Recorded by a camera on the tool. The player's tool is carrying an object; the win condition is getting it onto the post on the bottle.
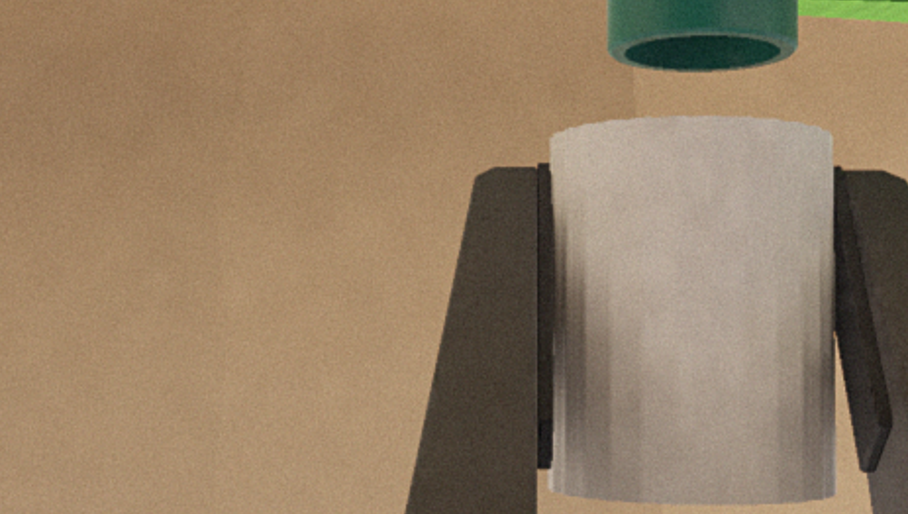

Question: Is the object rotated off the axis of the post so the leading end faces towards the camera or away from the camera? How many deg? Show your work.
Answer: Leading end at (689, 140)
20 mm back along its center line: (690, 485)
If it were straight, that would be at (690, 485)
The difference has a component of 0.0 px away from the camera
At about 1.62 px/mm, that's 0.0 / 1.62 = 0.0 mm
Its back end leans asin(0.0 / 20) = 0° that way
So: 0°
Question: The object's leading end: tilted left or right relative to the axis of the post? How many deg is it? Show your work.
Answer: Leading end at (689, 140)
20 mm back along its center line: (690, 485)
If it were straight, that would be at (690, 485)
The difference has a component of 0.0 px right
At about 17.55 px/mm, that's 0.0 / 17.55 = 0.0 mm
Its back end leans asin(0.0 / 20) = 0° that way
So: 0°
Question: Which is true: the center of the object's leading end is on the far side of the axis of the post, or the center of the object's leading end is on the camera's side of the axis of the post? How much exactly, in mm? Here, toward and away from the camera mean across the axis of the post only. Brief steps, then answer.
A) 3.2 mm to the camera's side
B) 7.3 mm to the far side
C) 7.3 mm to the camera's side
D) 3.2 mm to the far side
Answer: Leading end at (689, 140), post at (701, 53)
Gap along the axis ≈ 4.4 mm
Pushed straight on, it lands at (689, 65)
Its miss has a component of 11.9 px away from the camera
Scale that way ≈ 3.75 px/mm
Offset = 11.9 / 3.75 = 3.2 mm
So: D
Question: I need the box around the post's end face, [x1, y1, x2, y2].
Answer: [607, 31, 797, 73]
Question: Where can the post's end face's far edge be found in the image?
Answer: (701, 73)
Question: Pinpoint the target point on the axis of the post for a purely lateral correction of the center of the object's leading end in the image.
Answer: (702, 131)
